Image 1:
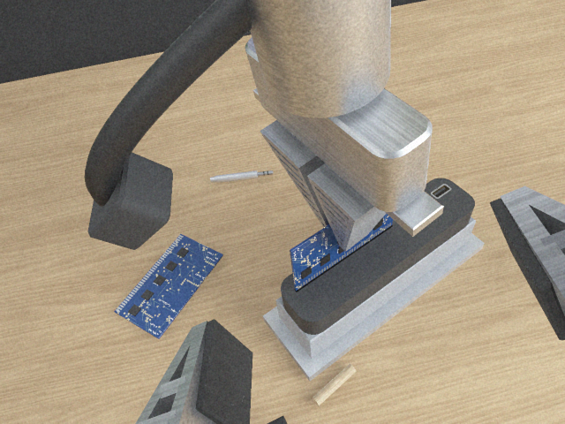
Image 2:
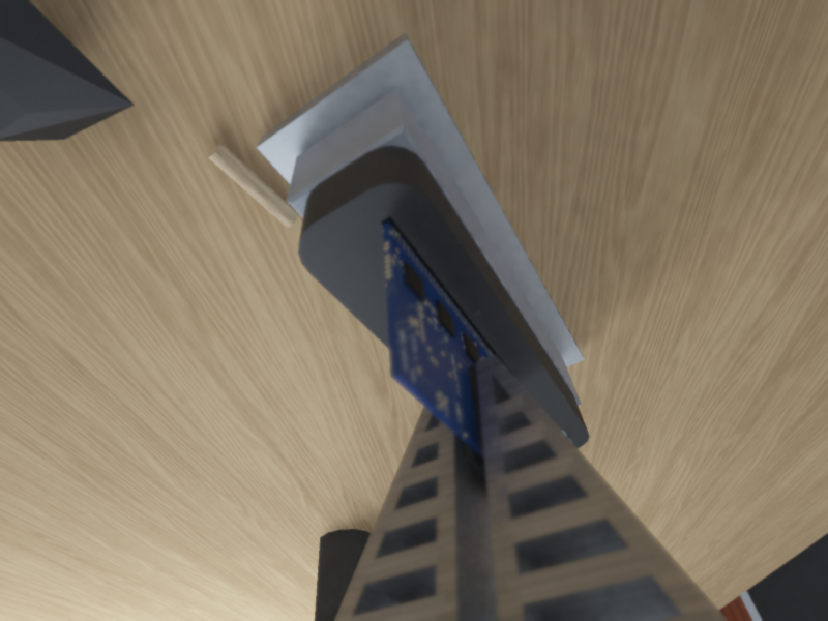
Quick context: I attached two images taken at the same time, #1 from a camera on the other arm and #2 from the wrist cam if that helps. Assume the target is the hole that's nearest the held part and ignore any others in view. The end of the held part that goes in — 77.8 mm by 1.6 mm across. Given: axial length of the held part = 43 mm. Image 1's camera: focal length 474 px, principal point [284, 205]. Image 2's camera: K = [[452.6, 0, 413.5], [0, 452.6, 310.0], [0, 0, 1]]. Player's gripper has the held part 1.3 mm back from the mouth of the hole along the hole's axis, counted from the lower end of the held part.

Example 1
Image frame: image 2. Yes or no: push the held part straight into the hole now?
Yes. It's lined up and straight, so slide it straight in.
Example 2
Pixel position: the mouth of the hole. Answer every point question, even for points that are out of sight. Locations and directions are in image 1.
[345, 256]
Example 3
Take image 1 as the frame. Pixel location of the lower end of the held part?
[345, 255]
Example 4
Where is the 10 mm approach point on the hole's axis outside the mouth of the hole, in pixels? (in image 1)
[345, 247]
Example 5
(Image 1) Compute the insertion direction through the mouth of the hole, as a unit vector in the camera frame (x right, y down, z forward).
[0.08, 0.63, 0.78]
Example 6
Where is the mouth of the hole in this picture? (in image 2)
[463, 318]
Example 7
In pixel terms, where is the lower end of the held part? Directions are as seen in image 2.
[464, 321]
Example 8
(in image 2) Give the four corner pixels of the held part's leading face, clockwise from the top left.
[387, 229], [393, 226], [517, 384], [512, 385]
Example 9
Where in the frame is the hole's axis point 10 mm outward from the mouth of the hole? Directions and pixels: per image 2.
[469, 345]
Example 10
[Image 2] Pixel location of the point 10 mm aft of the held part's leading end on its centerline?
[470, 348]
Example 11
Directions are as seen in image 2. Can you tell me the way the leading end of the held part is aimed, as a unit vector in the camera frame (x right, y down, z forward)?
[-0.08, -0.70, 0.71]
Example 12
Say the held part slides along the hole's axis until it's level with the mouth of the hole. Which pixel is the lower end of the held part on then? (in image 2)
[463, 317]
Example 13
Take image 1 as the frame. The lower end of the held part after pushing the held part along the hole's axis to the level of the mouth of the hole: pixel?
[345, 256]
